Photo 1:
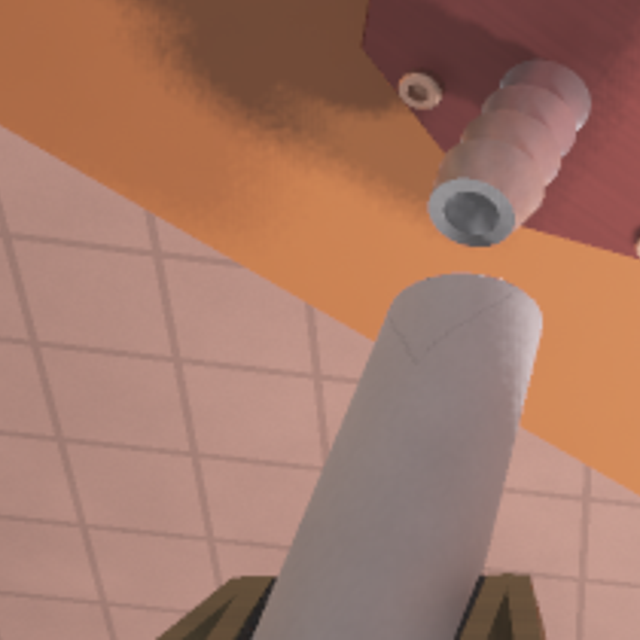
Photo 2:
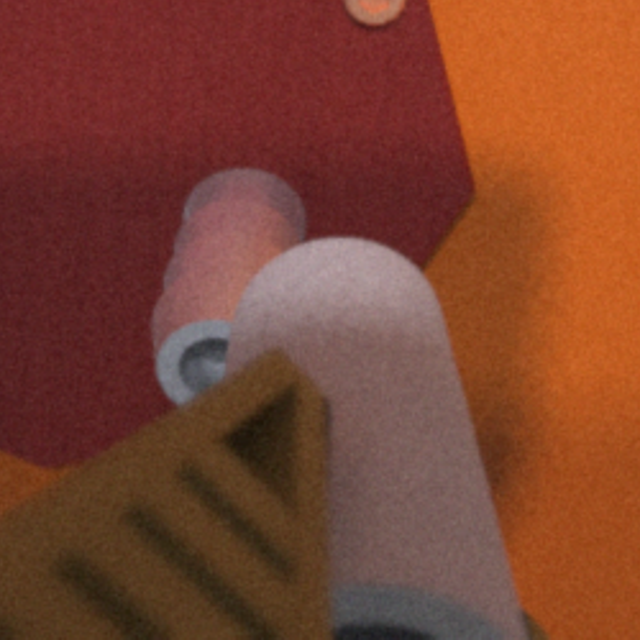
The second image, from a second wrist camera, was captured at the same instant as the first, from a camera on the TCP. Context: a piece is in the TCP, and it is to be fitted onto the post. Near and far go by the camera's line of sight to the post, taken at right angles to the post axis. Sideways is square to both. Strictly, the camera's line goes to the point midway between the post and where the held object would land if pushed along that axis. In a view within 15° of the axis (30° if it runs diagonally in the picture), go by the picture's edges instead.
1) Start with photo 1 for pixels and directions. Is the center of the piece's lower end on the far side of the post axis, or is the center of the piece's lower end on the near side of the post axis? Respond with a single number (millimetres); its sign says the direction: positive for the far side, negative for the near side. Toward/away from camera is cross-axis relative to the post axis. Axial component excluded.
11

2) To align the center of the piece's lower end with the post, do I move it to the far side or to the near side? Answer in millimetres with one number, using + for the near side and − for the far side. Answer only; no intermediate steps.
11

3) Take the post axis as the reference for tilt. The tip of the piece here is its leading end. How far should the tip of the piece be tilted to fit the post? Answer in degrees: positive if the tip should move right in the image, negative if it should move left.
+11°

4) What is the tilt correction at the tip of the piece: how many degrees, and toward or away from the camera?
3° away from the camera

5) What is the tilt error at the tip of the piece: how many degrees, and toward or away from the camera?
3° toward the camera
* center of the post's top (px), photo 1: (471, 213)
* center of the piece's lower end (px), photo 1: (467, 319)
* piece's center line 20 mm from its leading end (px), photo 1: (412, 489)
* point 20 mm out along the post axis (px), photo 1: (386, 347)
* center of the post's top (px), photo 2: (216, 368)
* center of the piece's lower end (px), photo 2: (338, 337)
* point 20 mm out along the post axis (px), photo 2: (181, 545)
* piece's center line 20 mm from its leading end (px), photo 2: (345, 473)
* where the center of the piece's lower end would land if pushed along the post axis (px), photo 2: (339, 307)
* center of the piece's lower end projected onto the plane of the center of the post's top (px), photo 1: (481, 293)

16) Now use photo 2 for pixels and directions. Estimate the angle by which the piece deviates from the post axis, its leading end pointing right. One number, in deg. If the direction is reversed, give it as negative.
-2

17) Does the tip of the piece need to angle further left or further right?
Further right

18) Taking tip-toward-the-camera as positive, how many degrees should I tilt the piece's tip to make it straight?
11 degrees
